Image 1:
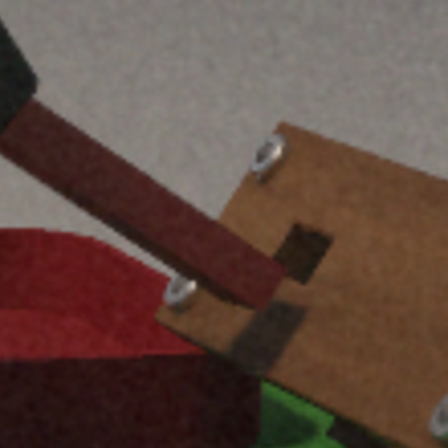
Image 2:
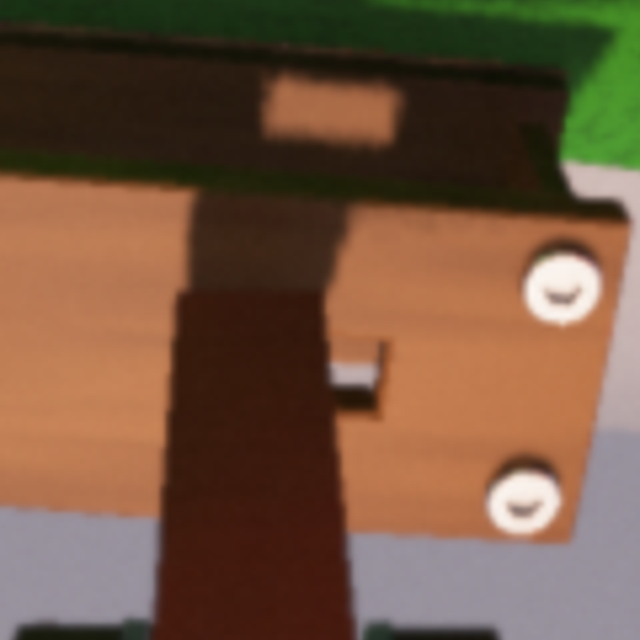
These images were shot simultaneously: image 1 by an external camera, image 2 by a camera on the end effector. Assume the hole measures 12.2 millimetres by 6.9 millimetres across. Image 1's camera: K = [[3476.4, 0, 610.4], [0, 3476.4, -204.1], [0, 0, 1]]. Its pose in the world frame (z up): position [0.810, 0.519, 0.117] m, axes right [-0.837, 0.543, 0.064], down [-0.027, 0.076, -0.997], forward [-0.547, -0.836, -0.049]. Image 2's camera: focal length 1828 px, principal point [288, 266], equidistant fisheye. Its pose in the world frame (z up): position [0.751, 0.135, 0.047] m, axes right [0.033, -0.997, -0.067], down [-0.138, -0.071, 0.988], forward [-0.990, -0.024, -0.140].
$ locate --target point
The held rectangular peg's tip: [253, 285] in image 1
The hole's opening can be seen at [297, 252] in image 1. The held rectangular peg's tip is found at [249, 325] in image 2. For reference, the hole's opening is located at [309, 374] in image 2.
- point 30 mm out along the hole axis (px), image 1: [122, 130]
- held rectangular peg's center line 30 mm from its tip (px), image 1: [71, 164]
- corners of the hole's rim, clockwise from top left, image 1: [291, 221], [333, 238], [304, 284], [262, 266]
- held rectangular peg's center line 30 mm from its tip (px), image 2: [252, 531]
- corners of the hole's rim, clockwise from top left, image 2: [239, 332], [387, 343], [377, 415], [233, 404]
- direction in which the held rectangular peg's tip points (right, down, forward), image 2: [-0.02, -0.41, 0.91]
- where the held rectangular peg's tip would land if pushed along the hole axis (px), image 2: [249, 293]
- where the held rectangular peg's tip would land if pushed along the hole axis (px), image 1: [287, 308]

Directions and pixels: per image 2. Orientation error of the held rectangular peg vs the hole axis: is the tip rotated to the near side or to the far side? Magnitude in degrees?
far side, 1°

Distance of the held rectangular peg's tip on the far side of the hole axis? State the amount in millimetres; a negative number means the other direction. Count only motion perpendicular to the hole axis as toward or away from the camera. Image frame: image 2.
-8

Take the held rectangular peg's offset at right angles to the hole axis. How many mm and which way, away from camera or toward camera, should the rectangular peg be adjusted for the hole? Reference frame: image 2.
8 mm away from the camera.

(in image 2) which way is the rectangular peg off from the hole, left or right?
left

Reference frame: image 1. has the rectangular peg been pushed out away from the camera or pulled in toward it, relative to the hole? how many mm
pulled in toward the camera, 6 mm

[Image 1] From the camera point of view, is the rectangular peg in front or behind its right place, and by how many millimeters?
In front, 6 mm
